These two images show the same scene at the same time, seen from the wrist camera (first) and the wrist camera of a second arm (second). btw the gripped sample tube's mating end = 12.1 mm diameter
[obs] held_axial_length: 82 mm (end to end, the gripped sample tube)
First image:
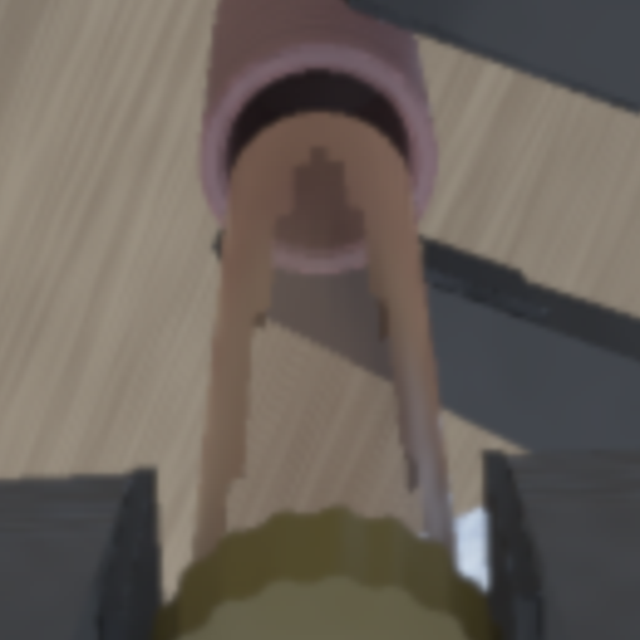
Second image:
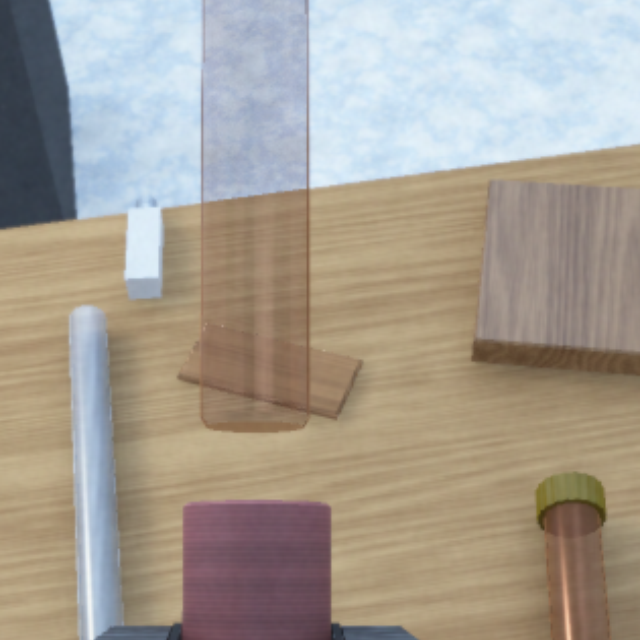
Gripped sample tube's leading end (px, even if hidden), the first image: (320, 198)
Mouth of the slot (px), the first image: (318, 161)
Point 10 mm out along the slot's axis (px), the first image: (320, 200)
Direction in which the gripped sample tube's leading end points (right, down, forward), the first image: [0.01, -0.23, 0.97]
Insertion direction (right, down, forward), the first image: [0.00, -0.23, 0.97]
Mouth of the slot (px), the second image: (257, 503)
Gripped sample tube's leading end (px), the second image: (255, 427)
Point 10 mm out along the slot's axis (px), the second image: (257, 413)
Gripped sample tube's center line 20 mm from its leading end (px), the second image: (255, 249)
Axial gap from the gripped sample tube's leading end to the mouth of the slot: 8.5 mm
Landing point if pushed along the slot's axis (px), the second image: (254, 503)
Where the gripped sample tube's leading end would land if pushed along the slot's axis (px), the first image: (318, 165)
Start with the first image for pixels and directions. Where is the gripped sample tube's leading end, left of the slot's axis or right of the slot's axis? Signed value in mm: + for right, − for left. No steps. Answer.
0.0
